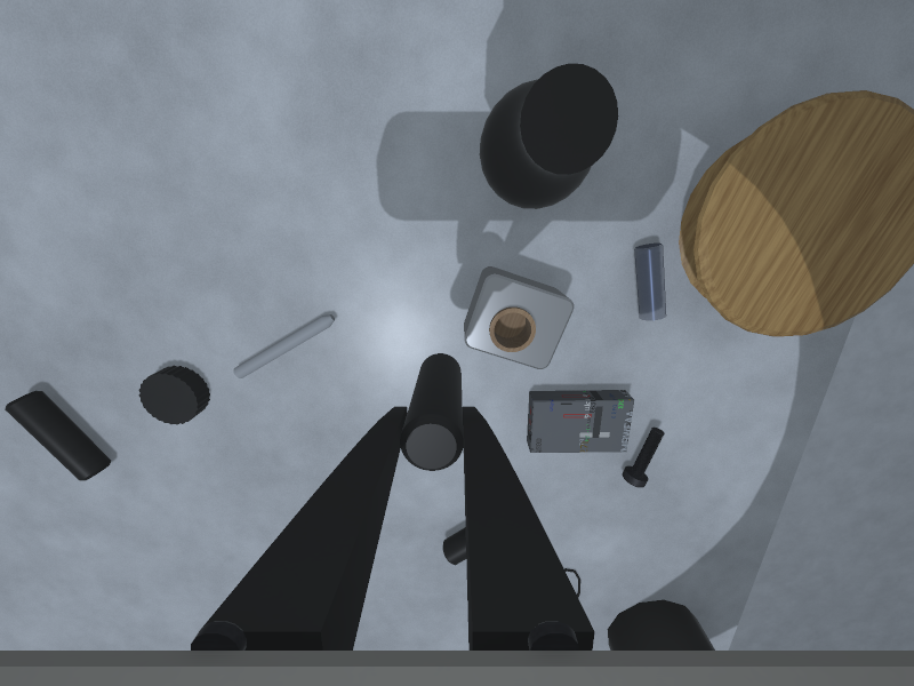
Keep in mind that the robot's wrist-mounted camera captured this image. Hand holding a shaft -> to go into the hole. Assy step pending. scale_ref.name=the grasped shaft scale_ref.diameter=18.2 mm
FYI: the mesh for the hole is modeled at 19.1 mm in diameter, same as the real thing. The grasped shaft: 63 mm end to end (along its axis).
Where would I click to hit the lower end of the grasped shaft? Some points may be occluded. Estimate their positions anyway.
(440, 371)
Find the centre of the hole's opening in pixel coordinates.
(512, 330)
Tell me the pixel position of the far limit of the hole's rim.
(514, 348)
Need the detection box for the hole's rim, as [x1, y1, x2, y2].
[494, 312, 531, 348]
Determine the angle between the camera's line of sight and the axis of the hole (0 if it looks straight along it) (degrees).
19°
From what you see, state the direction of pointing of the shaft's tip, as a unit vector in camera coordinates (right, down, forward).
[0.00, -0.26, 0.97]
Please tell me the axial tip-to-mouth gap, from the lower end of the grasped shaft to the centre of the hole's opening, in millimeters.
30.1 mm
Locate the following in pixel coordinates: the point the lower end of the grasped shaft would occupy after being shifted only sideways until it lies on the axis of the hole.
(522, 351)
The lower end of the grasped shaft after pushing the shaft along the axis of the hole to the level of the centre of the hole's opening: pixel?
(443, 348)
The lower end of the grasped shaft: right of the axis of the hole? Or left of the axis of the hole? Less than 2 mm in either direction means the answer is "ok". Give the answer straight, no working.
Left
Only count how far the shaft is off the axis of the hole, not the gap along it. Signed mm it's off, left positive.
36.6 mm
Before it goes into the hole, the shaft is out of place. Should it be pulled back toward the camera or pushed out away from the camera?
Pulled back
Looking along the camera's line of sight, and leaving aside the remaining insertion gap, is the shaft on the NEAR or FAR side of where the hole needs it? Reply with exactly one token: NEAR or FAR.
FAR
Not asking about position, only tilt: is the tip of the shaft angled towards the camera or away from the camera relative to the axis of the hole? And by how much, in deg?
Away, 4°
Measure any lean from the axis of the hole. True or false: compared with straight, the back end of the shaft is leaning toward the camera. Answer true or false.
true
